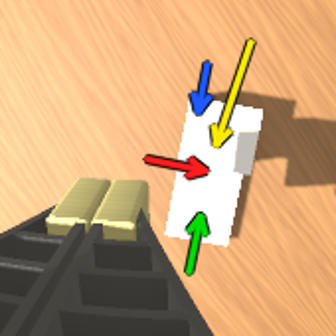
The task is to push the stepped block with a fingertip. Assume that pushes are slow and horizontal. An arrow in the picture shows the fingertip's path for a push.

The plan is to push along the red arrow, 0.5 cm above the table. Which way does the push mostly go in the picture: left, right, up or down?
right

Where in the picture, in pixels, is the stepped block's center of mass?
(213, 154)

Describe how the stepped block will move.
It slides, and turns counterclockwise by about 25° (seen from above).
